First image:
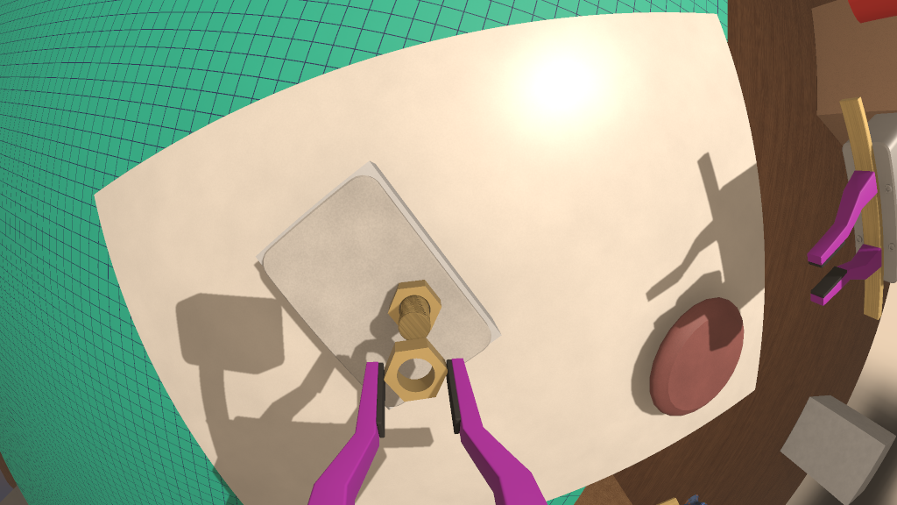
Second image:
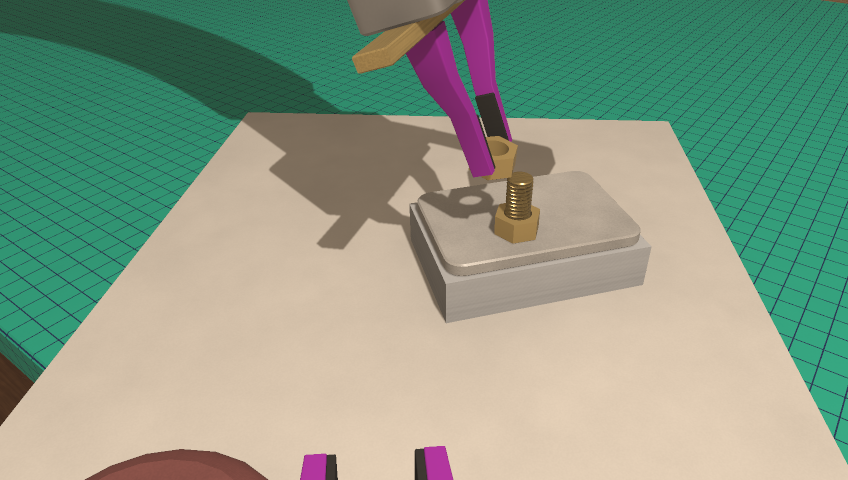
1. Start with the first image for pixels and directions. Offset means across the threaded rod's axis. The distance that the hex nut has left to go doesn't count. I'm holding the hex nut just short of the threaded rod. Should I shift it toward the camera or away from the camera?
I should shift it toward the camera.
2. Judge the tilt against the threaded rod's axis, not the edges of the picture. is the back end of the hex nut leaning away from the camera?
no
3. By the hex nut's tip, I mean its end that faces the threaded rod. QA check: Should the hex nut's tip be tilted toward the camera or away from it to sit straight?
The tip should be tilted 5° toward the camera.
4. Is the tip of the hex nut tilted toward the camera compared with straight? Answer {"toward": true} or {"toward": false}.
{"toward": false}
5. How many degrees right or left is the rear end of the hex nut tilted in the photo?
3° right.
